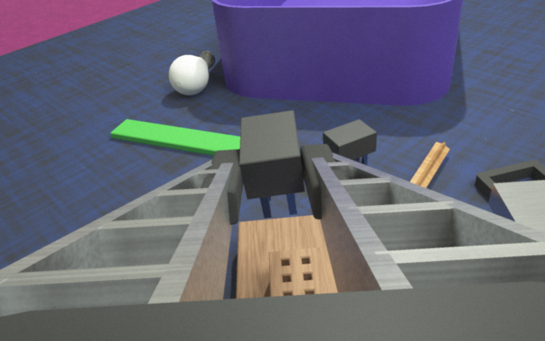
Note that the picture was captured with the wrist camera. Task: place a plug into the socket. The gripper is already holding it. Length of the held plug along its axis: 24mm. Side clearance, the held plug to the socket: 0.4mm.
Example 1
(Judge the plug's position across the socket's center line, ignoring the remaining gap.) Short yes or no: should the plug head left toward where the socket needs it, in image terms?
No
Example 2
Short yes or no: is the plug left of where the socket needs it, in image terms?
Yes
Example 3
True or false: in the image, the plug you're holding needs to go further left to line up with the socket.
False
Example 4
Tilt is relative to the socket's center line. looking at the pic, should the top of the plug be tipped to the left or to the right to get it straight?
right
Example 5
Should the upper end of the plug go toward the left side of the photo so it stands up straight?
No
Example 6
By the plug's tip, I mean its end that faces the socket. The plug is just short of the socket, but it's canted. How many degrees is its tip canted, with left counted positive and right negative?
-3.0°
